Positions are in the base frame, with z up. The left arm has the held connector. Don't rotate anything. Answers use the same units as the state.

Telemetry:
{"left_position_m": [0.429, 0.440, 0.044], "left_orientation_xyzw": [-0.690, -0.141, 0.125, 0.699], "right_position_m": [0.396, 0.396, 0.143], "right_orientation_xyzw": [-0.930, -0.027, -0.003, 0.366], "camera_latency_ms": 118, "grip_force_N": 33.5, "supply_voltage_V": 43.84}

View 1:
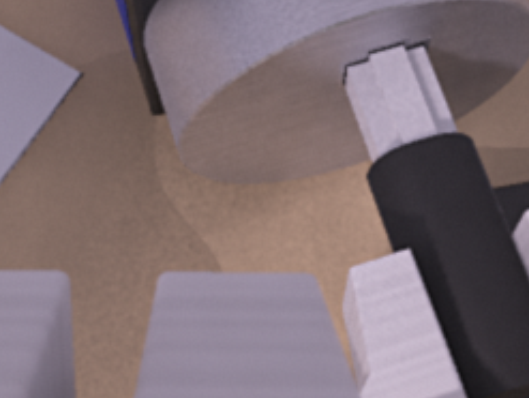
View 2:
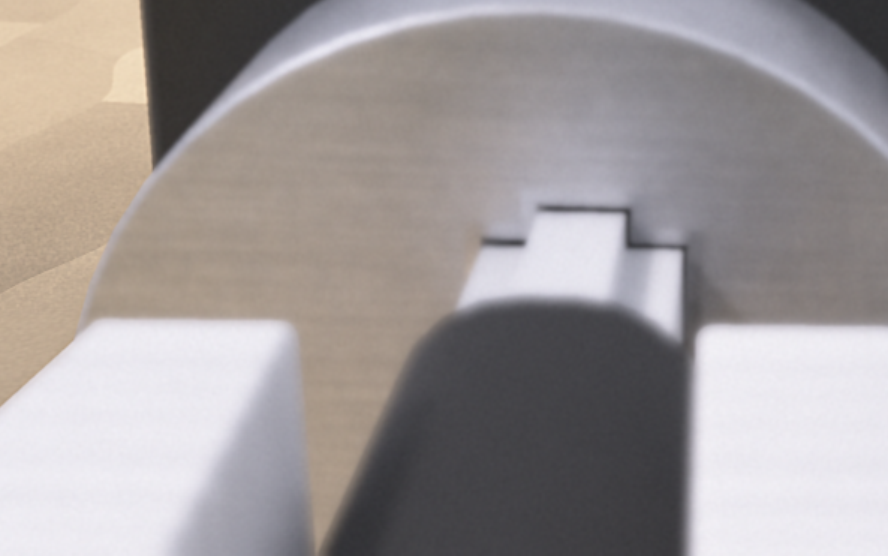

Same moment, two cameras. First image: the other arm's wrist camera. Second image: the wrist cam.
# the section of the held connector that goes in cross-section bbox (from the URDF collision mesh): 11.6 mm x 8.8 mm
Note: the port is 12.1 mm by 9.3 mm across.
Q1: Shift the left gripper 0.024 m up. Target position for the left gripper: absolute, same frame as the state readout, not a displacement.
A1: [0.429, 0.440, 0.068]
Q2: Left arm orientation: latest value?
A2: [-0.690, -0.141, 0.125, 0.699]
